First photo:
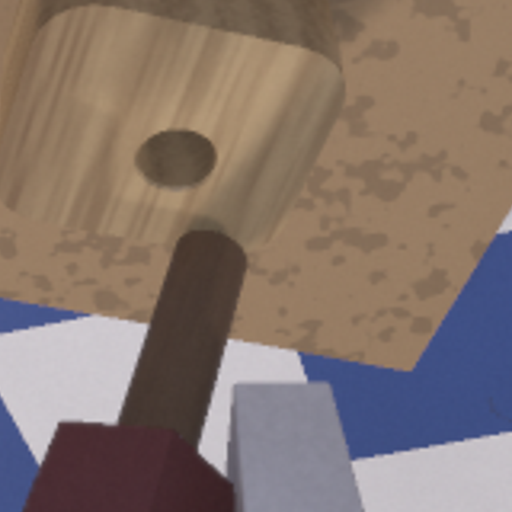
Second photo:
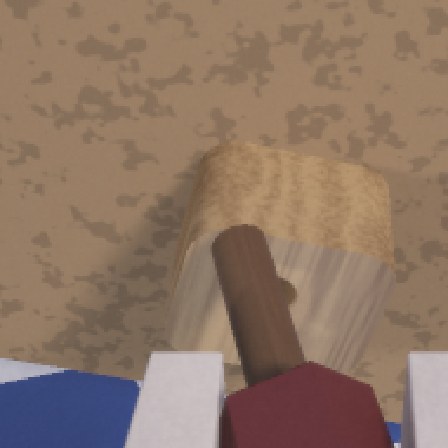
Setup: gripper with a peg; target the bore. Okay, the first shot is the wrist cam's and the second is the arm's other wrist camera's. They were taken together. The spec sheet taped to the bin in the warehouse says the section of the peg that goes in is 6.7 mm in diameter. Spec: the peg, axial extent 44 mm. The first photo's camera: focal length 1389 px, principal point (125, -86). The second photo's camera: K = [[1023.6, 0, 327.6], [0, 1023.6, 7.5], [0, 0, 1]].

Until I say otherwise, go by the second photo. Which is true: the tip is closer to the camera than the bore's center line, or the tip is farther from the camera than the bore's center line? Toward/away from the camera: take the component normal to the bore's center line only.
Closer

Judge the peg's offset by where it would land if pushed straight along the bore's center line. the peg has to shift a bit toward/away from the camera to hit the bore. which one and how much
away, 10.3 mm

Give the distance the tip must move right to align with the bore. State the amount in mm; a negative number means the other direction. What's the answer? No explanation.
4.2

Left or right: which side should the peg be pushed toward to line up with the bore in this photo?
right

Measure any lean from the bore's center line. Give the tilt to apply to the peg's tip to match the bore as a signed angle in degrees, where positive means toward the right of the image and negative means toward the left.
+16°

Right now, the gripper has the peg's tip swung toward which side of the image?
Left
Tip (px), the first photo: (211, 254)
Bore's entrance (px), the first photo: (177, 160)
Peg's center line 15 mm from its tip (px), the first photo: (171, 389)
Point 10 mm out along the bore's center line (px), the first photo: (182, 249)
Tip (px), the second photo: (237, 242)
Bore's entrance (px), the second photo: (268, 295)
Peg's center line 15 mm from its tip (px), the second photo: (267, 343)
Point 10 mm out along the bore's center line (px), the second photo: (265, 362)
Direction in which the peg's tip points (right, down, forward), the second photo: [-0.28, -0.55, 0.79]
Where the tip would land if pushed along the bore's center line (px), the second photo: (238, 236)
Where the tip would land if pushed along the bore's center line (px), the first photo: (211, 245)

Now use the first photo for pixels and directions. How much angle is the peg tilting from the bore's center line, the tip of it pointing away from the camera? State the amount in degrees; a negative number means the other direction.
2
